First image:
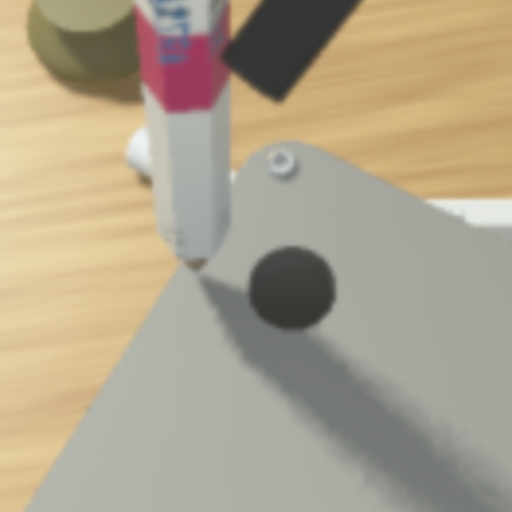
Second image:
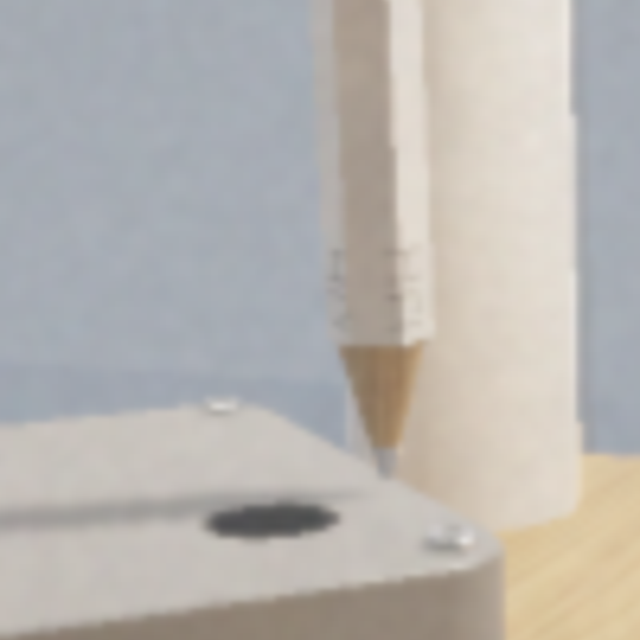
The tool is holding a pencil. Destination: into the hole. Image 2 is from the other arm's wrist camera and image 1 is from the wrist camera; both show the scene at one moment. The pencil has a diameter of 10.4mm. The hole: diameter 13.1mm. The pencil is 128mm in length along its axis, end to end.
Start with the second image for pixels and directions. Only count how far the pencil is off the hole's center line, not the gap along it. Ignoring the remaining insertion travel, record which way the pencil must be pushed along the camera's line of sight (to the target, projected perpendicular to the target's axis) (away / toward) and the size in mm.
Toward, 9.2 mm
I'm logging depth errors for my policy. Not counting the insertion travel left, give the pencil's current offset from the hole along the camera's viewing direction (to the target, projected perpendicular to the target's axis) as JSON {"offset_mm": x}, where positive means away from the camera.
{"offset_mm": 9.2}
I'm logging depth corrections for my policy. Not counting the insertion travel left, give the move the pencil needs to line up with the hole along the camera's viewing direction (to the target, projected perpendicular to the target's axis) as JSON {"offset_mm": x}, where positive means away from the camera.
{"offset_mm": -9.2}
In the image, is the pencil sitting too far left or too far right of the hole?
Right
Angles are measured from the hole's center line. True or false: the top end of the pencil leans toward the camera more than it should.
True
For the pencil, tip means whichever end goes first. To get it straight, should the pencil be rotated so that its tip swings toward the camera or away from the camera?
Toward the camera
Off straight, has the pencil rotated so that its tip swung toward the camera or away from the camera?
Away from the camera
